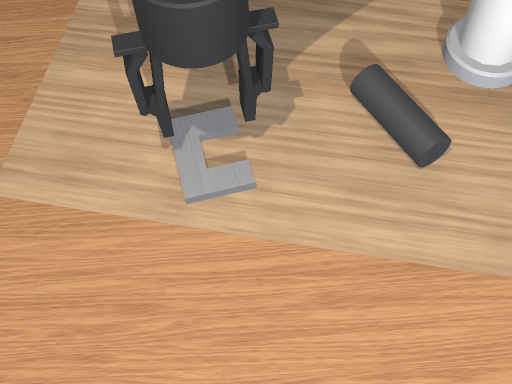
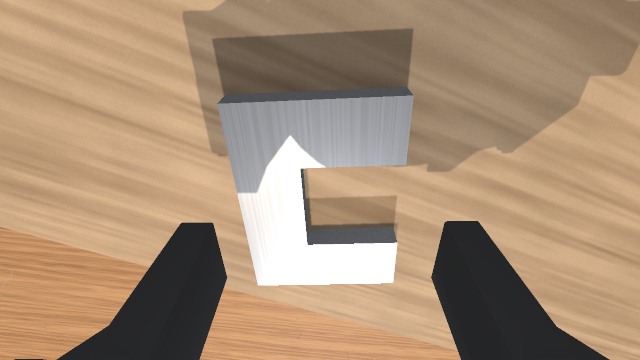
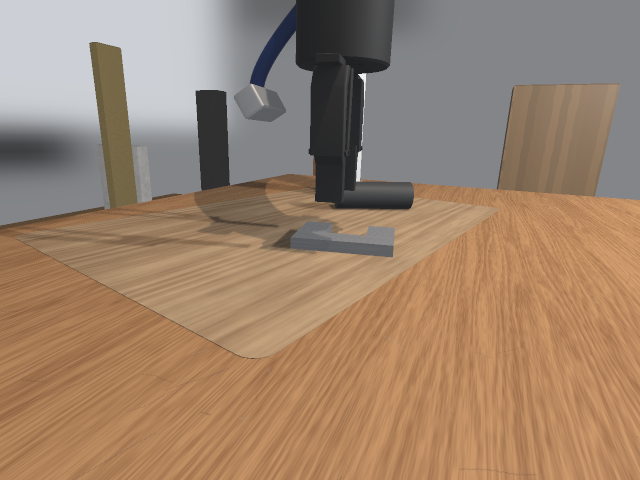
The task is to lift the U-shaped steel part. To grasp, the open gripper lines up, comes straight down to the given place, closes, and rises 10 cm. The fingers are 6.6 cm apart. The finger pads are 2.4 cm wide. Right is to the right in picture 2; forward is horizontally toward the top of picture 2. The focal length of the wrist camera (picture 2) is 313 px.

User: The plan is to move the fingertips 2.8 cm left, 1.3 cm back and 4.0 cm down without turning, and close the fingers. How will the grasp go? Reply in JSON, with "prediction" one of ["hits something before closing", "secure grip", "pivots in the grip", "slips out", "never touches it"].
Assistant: {"prediction": "secure grip"}

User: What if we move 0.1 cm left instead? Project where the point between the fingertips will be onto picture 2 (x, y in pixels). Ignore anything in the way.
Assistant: [325, 252]
